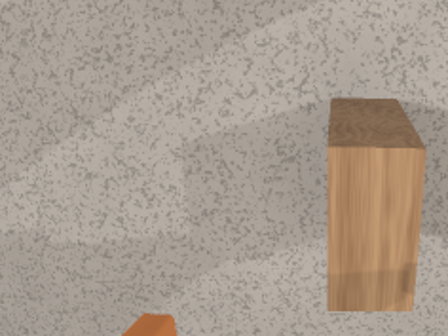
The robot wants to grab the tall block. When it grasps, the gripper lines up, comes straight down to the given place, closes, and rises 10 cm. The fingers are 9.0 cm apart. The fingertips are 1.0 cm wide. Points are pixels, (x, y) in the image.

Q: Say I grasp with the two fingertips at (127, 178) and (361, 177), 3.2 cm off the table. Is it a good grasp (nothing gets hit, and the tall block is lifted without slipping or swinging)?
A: No.
